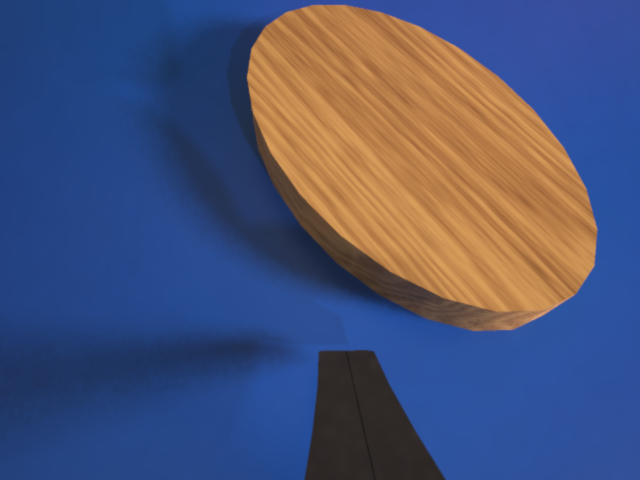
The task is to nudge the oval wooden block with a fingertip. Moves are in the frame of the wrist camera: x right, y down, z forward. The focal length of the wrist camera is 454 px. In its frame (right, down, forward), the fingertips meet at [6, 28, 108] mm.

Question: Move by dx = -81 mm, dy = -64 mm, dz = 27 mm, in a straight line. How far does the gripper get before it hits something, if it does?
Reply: All the way
